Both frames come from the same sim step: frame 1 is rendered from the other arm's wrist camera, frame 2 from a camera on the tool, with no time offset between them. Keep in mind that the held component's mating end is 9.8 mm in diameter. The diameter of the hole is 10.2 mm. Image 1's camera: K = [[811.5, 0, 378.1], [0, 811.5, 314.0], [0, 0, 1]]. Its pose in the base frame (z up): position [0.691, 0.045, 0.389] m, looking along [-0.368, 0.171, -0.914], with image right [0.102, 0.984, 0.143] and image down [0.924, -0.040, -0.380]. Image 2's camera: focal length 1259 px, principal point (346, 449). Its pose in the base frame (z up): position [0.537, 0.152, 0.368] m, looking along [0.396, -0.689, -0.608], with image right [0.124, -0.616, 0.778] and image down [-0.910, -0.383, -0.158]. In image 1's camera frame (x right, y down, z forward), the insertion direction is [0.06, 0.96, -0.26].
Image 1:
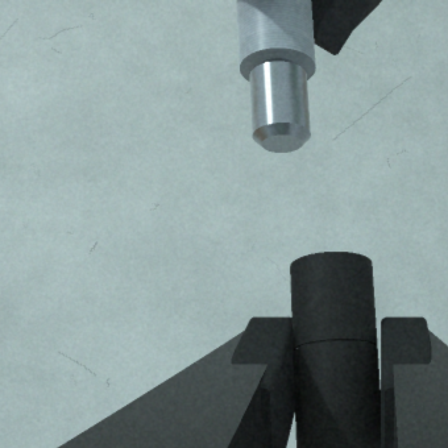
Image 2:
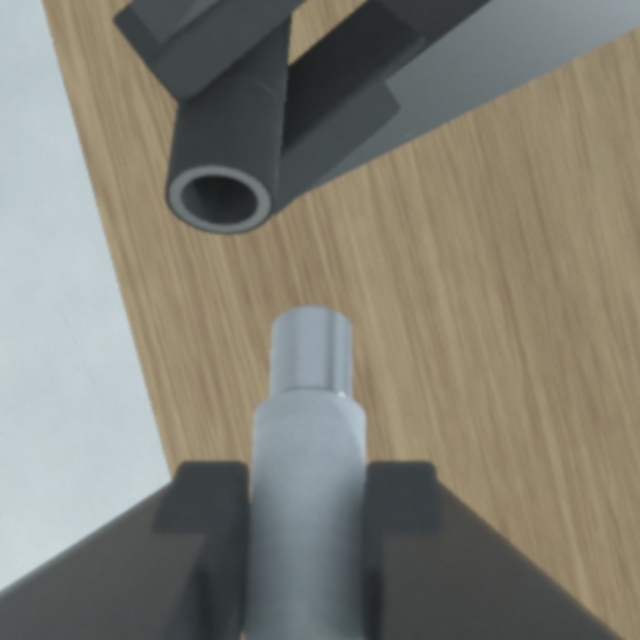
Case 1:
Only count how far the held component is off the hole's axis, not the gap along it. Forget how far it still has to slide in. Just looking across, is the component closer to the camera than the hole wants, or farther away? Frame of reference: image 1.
closer

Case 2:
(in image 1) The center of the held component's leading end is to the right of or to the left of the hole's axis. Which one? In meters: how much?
Left, 0.0075 m

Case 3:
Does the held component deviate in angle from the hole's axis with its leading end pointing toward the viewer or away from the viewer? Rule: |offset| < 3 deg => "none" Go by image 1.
none

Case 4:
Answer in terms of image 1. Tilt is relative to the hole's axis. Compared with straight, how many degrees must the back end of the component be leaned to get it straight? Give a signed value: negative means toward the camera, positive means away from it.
+2°
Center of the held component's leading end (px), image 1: (282, 144)
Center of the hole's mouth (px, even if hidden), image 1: (331, 265)
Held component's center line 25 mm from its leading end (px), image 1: (274, 12)
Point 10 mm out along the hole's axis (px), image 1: (328, 212)
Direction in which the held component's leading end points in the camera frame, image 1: [0.08, 0.97, -0.23]
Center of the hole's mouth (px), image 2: (219, 200)
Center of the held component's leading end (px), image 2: (312, 320)
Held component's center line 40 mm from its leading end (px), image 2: (304, 625)
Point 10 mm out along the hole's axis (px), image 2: (212, 261)
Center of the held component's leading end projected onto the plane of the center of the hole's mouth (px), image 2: (320, 205)
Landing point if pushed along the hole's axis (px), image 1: (285, 245)

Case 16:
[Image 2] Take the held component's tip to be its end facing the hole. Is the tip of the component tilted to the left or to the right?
The tip is tilted to the left.

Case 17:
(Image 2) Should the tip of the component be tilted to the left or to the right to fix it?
The tip should be tilted to the right.
